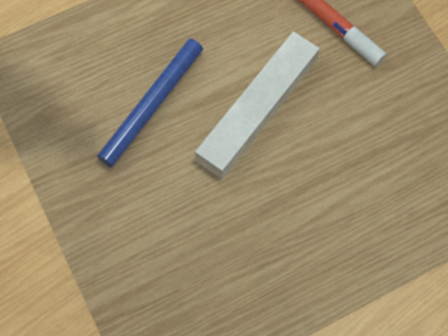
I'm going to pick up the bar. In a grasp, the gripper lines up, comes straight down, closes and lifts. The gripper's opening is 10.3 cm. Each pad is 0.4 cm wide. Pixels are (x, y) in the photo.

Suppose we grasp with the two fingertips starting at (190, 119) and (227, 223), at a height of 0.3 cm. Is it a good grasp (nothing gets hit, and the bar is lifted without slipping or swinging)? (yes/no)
no
